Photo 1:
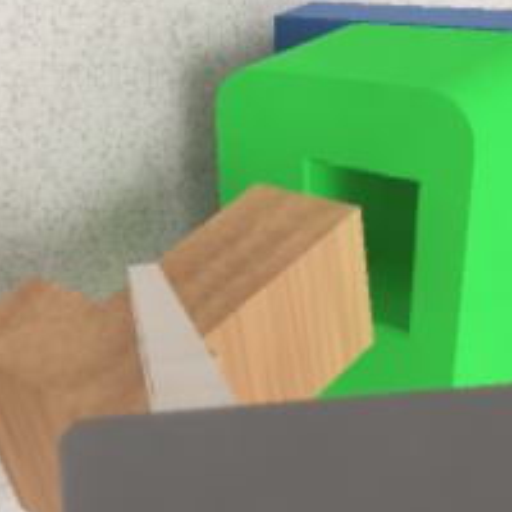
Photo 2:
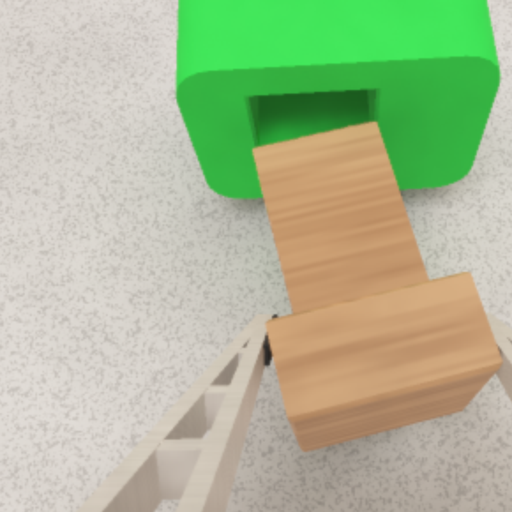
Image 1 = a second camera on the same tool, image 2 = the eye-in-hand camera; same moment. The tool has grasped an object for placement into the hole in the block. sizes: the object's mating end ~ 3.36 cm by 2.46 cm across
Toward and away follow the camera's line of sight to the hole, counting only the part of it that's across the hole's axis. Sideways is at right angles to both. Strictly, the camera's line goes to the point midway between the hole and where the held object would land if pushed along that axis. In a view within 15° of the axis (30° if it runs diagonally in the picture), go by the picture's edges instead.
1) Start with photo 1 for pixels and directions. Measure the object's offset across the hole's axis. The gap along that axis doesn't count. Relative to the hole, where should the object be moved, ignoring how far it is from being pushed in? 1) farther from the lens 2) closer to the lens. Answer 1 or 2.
2

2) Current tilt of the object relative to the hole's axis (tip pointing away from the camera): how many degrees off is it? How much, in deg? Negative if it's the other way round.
-7

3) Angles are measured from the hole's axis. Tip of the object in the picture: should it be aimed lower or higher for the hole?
lower

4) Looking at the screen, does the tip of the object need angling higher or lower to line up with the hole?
Lower
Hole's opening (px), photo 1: (356, 248)
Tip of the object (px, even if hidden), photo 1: (318, 259)
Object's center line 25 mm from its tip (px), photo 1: (241, 325)
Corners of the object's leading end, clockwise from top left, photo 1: (265, 186), (358, 207), (371, 333), (285, 303)
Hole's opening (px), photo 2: (314, 124)
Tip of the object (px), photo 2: (315, 158)
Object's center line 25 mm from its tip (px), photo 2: (337, 235)
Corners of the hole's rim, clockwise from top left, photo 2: (248, 98), (376, 91), (372, 147), (259, 154)
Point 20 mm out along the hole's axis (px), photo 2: (318, 185)
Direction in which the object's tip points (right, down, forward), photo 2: [-0.25, -0.91, 0.32]
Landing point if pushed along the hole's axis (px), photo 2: (313, 130)
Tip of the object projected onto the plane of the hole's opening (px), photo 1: (345, 244)

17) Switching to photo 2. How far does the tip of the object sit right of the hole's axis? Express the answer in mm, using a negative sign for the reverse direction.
-0.3
